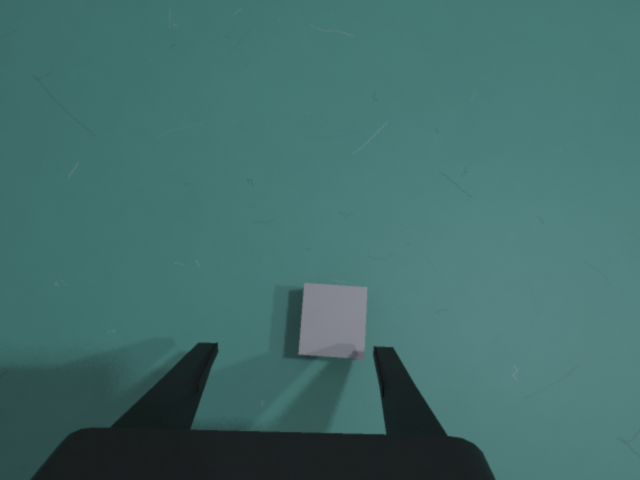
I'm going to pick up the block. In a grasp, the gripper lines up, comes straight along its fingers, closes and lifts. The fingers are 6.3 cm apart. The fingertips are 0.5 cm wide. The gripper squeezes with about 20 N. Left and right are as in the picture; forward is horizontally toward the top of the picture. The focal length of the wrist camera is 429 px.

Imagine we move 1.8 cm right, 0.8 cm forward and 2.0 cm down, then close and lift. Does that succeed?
Yes.

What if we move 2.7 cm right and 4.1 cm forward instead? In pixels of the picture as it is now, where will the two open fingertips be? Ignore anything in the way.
(286, 248) and (433, 251)

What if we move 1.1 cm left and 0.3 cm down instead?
(194, 347) and (346, 350)

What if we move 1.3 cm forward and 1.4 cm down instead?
(227, 318) and (368, 321)

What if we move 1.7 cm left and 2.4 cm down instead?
(193, 347) and (330, 350)

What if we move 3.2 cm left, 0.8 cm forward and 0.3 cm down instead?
(145, 326) and (295, 329)
